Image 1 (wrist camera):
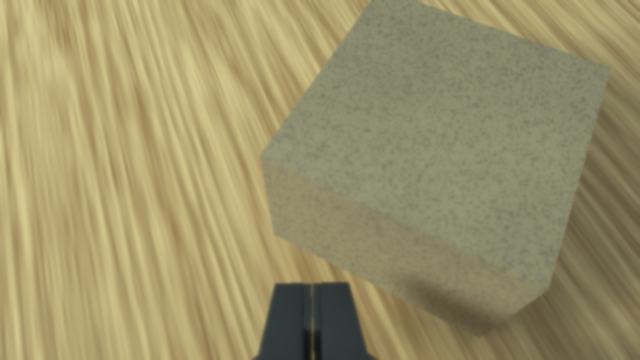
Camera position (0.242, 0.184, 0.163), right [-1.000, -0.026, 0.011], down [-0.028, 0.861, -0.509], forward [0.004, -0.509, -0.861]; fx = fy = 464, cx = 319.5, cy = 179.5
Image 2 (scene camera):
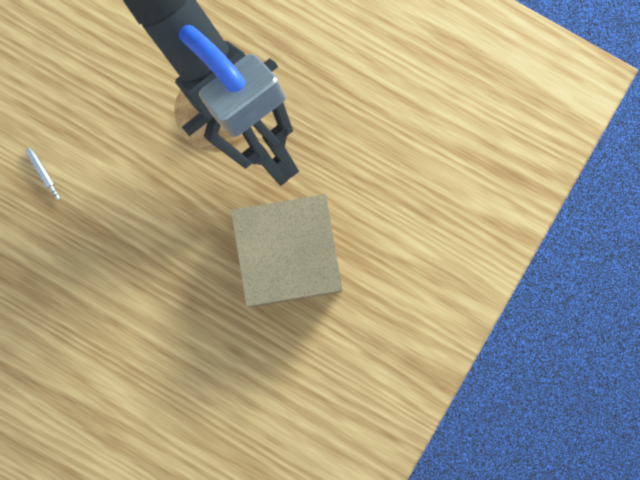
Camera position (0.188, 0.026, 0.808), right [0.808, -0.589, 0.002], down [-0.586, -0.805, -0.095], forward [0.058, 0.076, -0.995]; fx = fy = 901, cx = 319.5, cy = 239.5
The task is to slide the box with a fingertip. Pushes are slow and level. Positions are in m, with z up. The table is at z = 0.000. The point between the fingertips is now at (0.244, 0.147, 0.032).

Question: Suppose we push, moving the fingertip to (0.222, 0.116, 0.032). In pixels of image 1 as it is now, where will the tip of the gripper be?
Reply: (383, 209)

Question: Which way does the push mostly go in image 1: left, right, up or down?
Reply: up

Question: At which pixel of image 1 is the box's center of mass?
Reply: (427, 158)

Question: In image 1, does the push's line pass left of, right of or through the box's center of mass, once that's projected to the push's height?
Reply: Through it

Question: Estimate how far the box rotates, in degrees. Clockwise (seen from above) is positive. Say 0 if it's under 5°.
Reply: 0
